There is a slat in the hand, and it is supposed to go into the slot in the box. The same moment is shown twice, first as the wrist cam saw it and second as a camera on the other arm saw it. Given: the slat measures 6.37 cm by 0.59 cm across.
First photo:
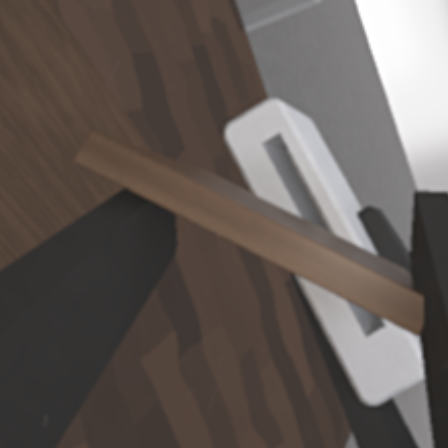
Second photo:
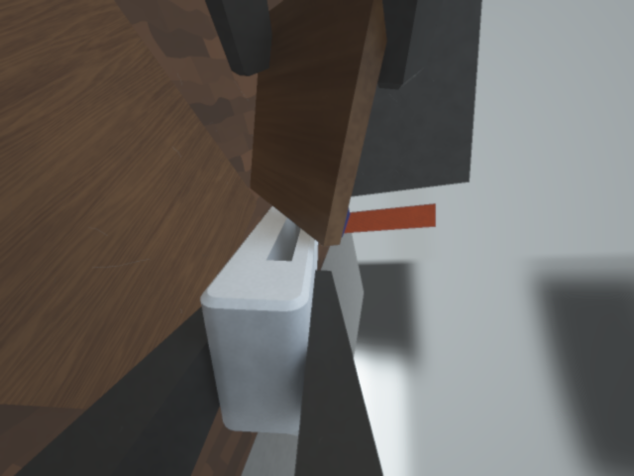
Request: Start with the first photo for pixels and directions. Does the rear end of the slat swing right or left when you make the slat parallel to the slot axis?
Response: left

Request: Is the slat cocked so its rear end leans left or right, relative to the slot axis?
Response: right

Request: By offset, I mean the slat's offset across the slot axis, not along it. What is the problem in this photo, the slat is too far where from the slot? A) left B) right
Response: A

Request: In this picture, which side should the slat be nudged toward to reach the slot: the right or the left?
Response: It should be nudged toward the right.

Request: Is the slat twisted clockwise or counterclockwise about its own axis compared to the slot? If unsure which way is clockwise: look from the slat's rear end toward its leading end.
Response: counterclockwise

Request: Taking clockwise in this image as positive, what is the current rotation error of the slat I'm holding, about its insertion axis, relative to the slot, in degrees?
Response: -34°

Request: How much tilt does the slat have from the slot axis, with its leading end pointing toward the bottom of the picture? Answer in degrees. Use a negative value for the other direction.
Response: 4

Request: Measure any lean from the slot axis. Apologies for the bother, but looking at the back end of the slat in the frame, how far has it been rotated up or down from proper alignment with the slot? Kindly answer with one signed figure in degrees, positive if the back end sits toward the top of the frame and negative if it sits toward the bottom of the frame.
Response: +4°

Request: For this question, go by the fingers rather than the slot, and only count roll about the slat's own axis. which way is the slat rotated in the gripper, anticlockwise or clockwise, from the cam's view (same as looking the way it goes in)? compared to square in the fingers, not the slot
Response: clockwise

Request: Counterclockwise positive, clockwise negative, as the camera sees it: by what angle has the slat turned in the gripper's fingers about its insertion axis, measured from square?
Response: -24°

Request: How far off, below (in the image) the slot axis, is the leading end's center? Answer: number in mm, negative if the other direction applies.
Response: -0.7

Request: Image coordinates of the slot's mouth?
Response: [321, 230]

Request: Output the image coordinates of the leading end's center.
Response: [300, 228]

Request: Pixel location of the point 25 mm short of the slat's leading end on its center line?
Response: [287, 228]

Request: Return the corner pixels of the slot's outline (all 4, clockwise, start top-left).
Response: [261, 143], [279, 132], [385, 326], [366, 337]

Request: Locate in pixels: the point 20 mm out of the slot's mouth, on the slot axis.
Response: [304, 236]

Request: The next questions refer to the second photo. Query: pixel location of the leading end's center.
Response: [284, 210]

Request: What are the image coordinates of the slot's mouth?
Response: [294, 220]

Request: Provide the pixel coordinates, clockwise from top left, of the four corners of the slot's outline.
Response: [295, 200], [308, 200], [291, 261], [266, 260]

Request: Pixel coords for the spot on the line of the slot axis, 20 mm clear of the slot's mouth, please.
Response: [293, 165]

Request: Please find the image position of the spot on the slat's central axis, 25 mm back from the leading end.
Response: [292, 140]

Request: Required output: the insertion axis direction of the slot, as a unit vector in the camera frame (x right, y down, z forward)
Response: [-0.03, 0.92, 0.38]

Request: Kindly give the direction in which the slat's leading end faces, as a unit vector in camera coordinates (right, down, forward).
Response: [-0.17, 0.91, 0.38]

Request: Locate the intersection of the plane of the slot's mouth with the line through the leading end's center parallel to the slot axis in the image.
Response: [284, 217]

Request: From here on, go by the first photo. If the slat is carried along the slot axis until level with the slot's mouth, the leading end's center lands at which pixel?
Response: [303, 228]

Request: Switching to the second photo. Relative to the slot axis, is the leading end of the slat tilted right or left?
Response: left

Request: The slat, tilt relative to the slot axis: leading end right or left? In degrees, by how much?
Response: 8 degrees left
